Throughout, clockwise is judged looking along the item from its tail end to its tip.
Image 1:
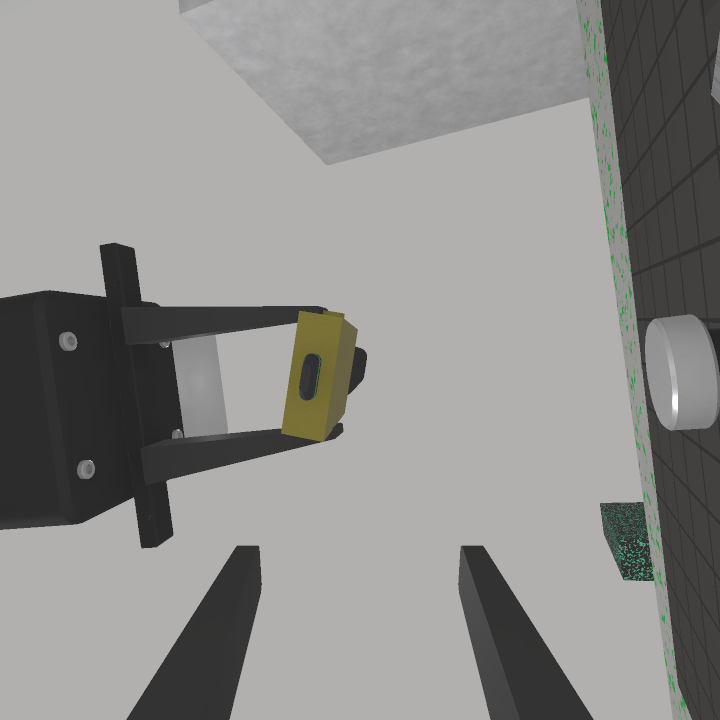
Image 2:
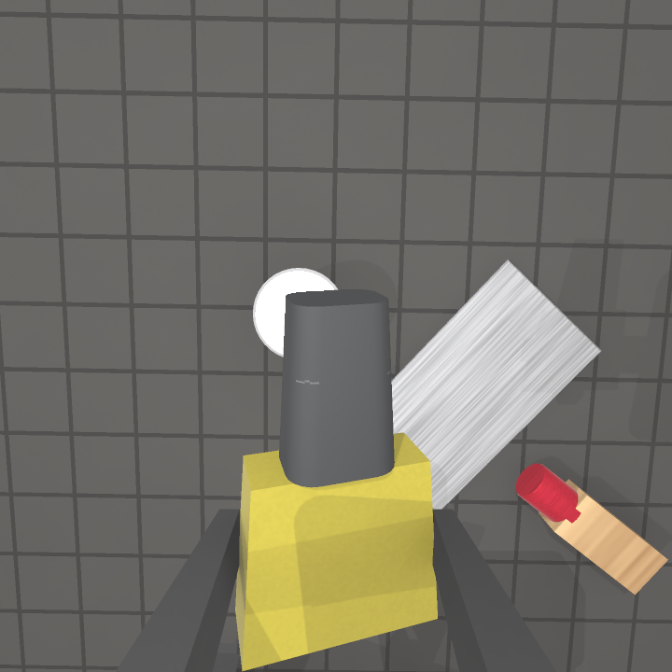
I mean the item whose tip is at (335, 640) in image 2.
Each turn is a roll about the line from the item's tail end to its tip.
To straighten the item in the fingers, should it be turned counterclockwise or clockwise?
clockwise
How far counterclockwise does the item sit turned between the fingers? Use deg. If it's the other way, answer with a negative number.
17
